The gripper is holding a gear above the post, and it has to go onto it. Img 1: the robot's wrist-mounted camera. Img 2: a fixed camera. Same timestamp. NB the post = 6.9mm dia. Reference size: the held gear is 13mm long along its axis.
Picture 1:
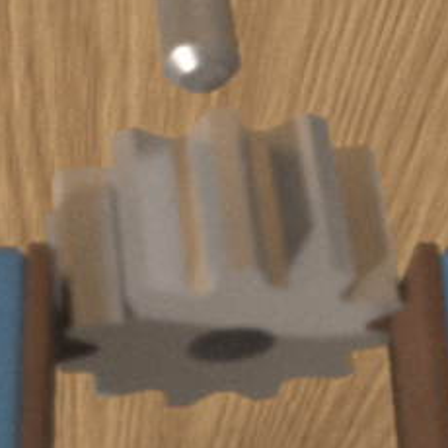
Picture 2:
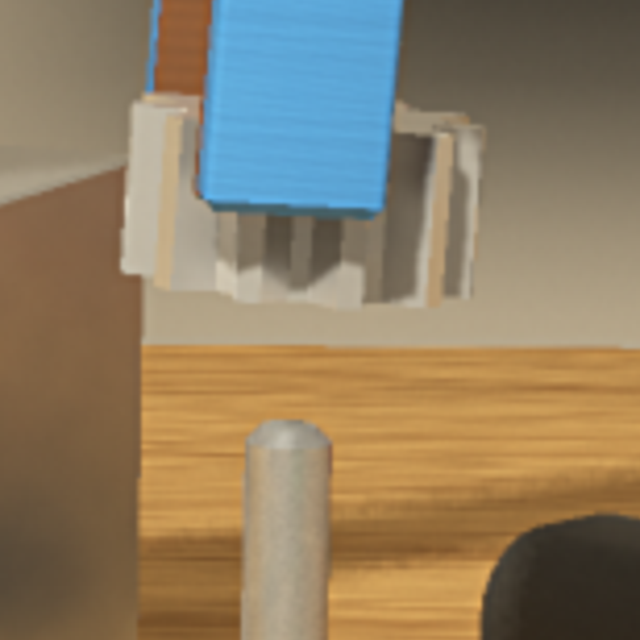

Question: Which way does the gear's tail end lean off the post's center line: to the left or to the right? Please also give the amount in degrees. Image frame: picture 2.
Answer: right, 3°

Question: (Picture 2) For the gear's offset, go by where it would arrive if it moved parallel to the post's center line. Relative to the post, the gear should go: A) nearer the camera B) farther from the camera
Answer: B

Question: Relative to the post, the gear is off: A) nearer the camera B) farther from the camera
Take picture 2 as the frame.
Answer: A
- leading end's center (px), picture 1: [211, 196]
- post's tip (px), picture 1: [203, 79]
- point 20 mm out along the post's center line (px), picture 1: [232, 283]
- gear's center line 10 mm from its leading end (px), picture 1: [225, 306]
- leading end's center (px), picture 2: [295, 280]
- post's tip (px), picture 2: [288, 424]
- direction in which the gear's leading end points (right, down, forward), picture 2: [-0.06, 0.99, 0.13]
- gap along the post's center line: 0.012 m
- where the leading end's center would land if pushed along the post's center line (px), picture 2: [292, 426]
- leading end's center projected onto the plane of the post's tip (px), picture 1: [195, 81]

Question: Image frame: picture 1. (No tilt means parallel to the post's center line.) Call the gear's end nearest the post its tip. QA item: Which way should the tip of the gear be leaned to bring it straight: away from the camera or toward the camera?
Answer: The tip should be leaned 3° away from the camera.

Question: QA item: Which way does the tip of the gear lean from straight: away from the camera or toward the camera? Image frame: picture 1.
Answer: The tip leans 3° toward the camera.
